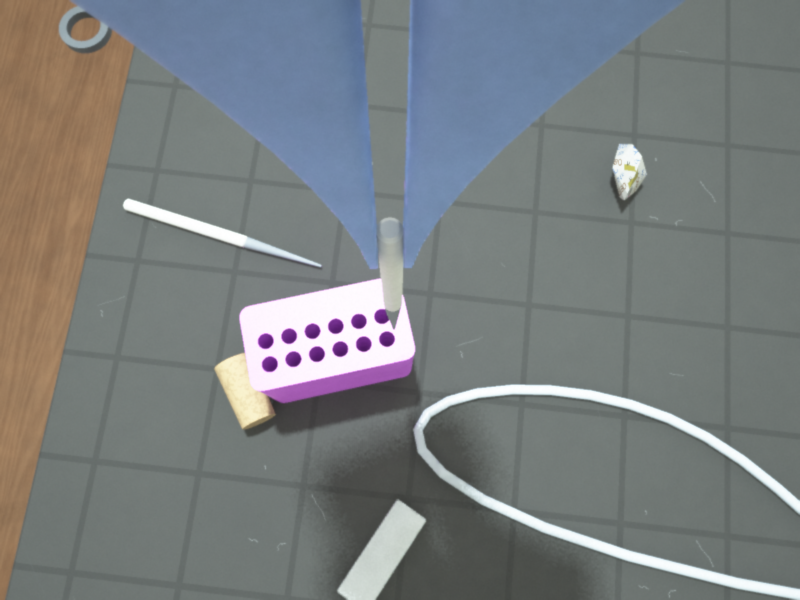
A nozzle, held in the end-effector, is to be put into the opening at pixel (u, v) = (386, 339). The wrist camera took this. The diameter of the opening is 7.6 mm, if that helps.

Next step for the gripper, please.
Move the nozzle 3.2 mm to the left and 2.3 mm toward the top of the picture. Then push it straight in.
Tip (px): (393, 328)
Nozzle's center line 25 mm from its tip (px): (393, 315)
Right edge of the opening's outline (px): (395, 339)
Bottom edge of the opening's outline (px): (386, 347)
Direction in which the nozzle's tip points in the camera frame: [0.00, 0.23, 0.97]
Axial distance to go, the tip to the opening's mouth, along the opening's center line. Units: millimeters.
Unclear when looking along the axis: probably 24 to 56 mm. A look from the side would help.
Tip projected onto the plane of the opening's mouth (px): (394, 344)
